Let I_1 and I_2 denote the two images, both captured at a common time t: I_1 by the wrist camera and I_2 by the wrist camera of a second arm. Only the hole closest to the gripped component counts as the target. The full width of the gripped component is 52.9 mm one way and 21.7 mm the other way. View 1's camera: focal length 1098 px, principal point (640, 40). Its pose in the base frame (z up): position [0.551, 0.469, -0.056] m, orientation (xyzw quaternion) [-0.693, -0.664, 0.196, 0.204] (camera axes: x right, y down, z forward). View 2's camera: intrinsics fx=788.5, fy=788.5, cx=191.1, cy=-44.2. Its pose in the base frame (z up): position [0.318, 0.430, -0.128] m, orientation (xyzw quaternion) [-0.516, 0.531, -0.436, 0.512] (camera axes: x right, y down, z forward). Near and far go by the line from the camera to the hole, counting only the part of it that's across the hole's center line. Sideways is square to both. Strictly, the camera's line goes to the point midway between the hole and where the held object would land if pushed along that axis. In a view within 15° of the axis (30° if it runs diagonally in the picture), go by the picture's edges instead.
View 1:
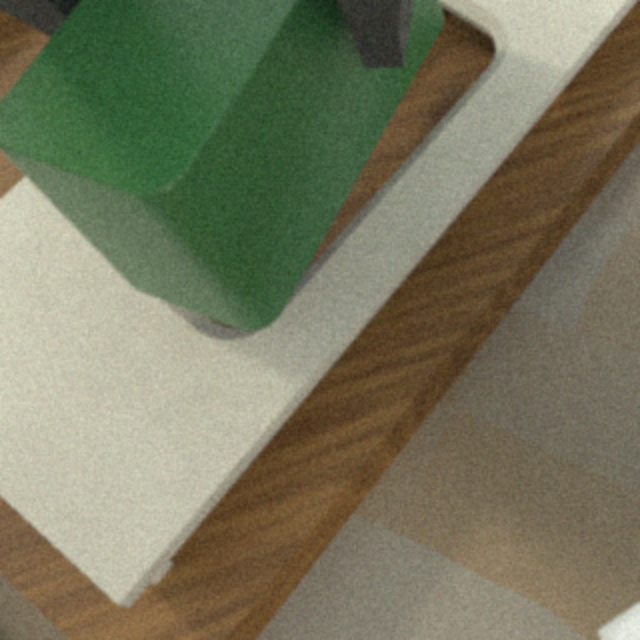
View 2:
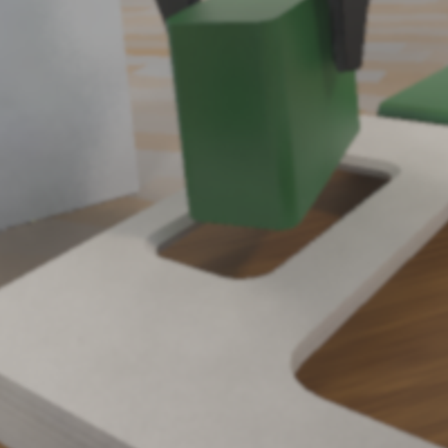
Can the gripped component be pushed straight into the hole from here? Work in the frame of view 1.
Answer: No. Turn the gripped component 14.8 deg clockwise, as seen from its upper end. Move the gripped component 0.28 cm to the right and 0.28 cm away from the viewer. Then guide it straight in.

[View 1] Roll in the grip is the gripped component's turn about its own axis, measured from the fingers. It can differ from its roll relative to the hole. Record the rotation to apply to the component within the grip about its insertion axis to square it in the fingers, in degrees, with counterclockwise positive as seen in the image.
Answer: +19.6°
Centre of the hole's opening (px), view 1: (318, 131)
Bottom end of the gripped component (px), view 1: (297, 135)
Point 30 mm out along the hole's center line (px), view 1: (257, 13)
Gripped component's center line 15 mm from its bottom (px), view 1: (268, 77)
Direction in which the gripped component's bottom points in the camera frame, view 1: [-0.02, 0.57, 0.82]
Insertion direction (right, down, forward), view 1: [0.00, 0.54, 0.84]
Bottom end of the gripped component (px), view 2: (283, 167)
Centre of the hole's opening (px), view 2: (281, 202)
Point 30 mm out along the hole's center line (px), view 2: (269, 59)
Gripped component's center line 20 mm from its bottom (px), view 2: (274, 74)
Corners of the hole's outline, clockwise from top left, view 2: (143, 245), (303, 149), (399, 166), (251, 279)
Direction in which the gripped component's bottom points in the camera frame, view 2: [0.11, 0.99, 0.12]
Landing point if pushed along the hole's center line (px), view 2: (285, 194)
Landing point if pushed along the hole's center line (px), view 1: (308, 155)
